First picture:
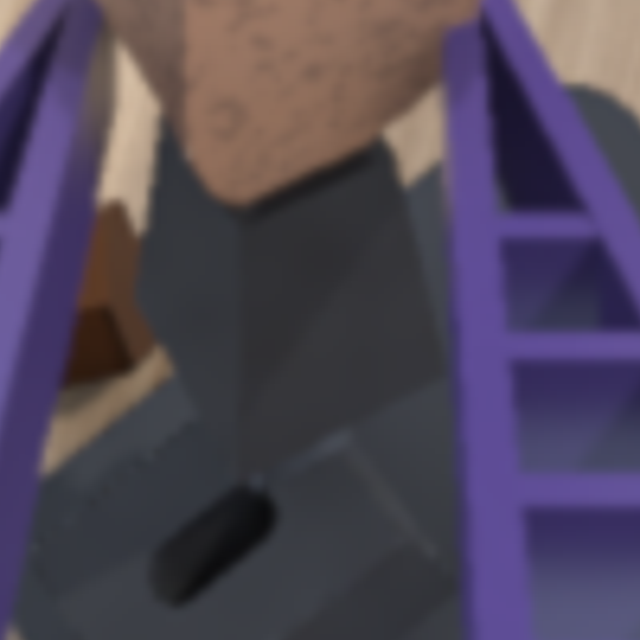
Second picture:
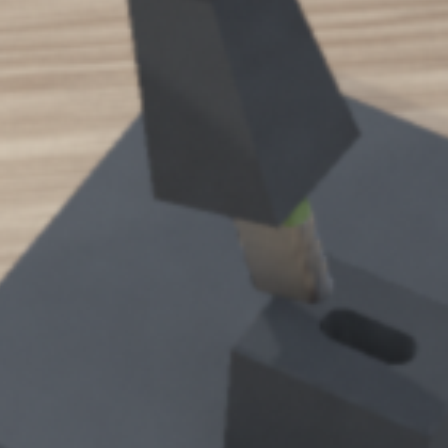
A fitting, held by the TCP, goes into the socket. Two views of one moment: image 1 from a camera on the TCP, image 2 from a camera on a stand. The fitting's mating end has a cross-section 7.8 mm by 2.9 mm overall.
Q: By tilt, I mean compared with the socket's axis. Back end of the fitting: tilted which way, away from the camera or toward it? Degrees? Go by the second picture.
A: Away from the camera, 6.6°

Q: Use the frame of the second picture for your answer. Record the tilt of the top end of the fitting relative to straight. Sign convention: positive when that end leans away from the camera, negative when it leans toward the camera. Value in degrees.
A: 6.6°

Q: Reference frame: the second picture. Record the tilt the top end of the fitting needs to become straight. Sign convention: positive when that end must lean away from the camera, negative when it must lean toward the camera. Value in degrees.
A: -6.6°

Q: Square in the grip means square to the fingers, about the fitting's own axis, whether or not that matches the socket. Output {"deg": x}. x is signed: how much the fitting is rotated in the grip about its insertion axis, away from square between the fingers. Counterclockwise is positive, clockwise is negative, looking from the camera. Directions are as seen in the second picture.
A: {"deg": 29.6}

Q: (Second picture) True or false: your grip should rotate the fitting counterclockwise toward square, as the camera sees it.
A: False

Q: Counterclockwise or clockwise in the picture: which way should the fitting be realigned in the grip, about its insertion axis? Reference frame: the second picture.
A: clockwise

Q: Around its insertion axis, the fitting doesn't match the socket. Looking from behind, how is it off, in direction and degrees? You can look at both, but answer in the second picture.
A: Clockwise by 4.7°

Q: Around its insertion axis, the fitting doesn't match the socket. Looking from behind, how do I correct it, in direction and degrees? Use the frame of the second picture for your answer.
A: Counter-clockwise by 4.7°

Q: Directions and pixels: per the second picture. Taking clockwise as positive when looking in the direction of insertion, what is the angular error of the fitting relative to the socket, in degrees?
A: 4.7°

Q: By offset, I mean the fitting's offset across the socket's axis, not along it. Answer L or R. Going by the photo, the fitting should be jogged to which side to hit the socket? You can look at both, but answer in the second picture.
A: R

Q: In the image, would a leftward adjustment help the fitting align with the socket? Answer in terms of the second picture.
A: No

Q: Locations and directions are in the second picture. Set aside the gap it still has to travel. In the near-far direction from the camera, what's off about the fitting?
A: It's too far from the camera.

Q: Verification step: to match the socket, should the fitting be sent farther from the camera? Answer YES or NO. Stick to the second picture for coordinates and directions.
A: NO

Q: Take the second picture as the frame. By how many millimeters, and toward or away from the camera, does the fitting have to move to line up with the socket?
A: 2.6 mm toward the camera.

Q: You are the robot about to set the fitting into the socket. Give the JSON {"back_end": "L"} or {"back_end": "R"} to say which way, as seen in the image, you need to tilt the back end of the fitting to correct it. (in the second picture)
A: {"back_end": "R"}

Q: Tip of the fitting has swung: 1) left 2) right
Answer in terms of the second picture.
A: 2
